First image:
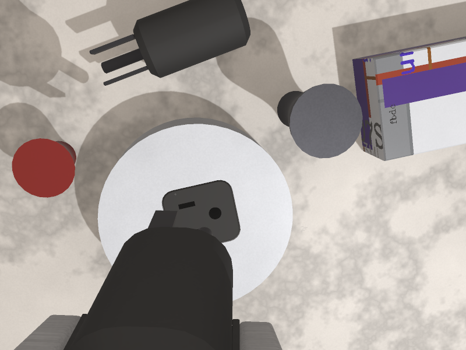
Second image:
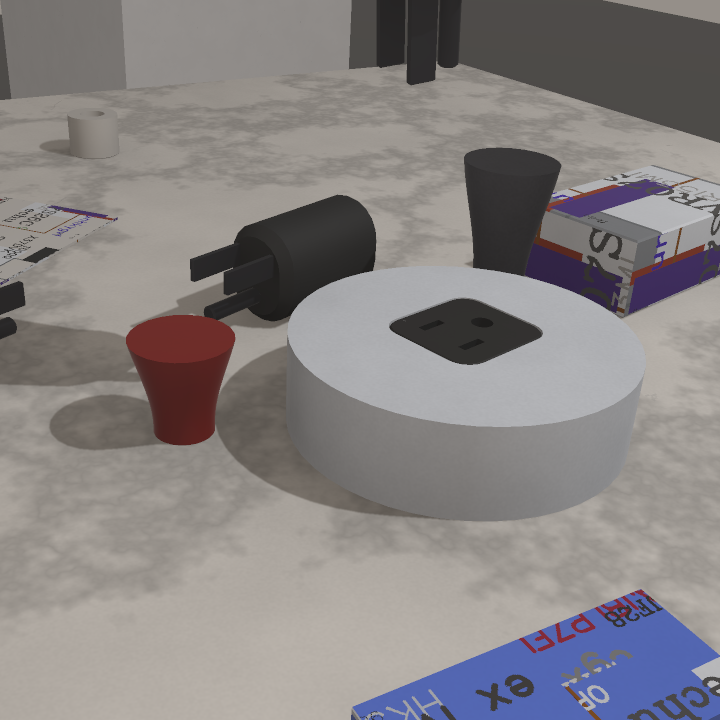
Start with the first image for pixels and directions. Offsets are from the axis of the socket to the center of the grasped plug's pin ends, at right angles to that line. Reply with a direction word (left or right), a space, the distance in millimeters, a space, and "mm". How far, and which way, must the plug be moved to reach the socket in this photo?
right 6 mm
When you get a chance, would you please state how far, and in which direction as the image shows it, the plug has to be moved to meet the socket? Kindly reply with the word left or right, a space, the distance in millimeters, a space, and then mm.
right 6 mm
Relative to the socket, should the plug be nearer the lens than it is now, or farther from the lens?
Farther
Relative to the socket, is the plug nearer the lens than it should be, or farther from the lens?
Nearer
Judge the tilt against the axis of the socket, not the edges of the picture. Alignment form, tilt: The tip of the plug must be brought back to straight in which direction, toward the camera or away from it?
The tip must be brought back 4° away from the camera.
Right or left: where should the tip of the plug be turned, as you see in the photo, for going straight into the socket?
left
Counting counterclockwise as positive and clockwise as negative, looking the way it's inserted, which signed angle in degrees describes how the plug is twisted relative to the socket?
-13°
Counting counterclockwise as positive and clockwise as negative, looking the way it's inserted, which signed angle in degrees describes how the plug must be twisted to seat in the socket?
13°
